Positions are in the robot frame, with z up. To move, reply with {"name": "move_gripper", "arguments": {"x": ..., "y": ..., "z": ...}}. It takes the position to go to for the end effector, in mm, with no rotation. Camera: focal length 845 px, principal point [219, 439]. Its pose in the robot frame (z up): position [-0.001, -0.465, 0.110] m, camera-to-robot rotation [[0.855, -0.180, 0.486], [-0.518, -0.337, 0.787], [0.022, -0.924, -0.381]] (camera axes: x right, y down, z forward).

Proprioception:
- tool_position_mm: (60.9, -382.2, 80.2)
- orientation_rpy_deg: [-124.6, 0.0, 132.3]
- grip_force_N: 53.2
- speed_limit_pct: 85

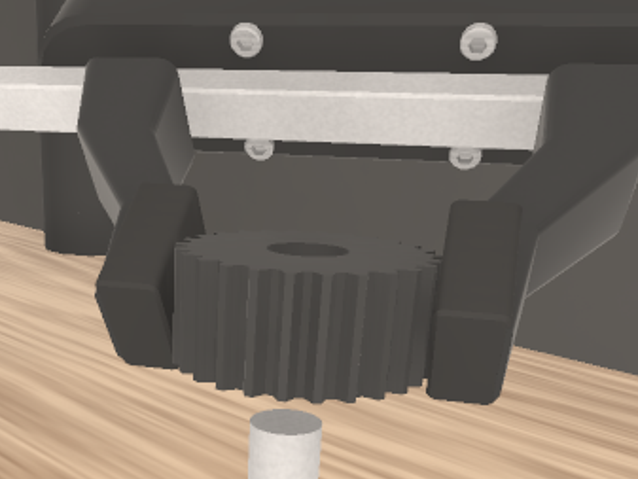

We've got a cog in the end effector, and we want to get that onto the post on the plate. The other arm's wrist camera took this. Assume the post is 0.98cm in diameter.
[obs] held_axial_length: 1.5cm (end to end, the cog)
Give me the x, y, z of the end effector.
(60.9, -382.2, 80.2)
